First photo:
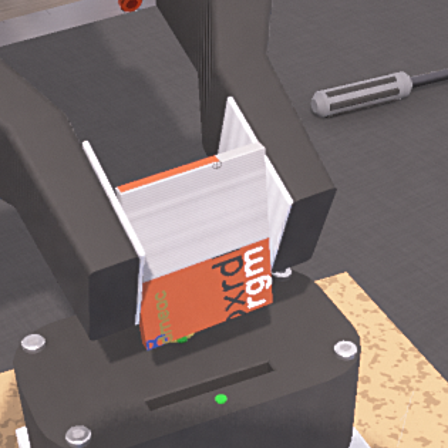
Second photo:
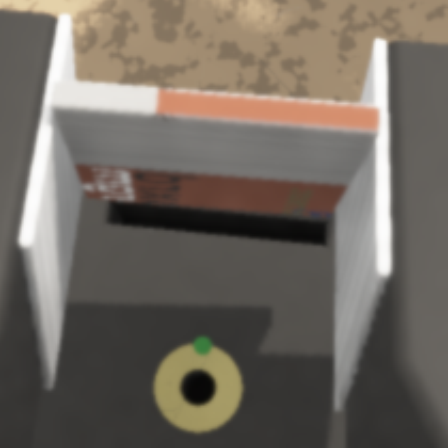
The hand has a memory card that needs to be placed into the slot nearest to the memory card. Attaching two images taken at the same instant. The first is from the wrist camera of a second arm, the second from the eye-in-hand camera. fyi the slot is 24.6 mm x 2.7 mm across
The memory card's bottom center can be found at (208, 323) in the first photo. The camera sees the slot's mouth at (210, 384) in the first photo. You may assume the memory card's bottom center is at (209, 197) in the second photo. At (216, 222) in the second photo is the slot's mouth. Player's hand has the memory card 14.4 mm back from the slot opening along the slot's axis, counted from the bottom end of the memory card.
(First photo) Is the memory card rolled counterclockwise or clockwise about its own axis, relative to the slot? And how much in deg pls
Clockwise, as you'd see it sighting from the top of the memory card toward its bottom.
counterclockwise, 1.9°
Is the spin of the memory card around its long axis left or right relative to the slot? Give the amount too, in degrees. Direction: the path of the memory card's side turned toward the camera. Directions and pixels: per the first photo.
right, 1.9°
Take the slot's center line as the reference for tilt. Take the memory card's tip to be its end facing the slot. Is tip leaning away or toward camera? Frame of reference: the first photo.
away
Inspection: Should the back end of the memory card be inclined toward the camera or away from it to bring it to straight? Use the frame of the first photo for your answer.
The back end should be inclined 2.4° away from the camera.
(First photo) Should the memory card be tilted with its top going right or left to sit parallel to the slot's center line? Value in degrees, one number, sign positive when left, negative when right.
-3.3
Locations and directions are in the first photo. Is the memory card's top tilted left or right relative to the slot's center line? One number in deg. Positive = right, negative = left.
-3.3
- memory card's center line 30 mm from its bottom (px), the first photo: (192, 177)
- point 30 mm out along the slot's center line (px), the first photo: (206, 249)
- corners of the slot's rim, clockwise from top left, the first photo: (145, 399), (267, 360), (274, 369), (150, 409)
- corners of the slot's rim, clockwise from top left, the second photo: (108, 199), (328, 221), (326, 245), (105, 223)
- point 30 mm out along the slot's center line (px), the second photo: (199, 160)
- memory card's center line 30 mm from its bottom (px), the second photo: (216, 113)
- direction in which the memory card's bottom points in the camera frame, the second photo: [-0.01, 0.16, 0.99]
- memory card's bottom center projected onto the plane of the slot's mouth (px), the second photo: (216, 223)
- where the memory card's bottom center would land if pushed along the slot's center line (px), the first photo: (210, 384)
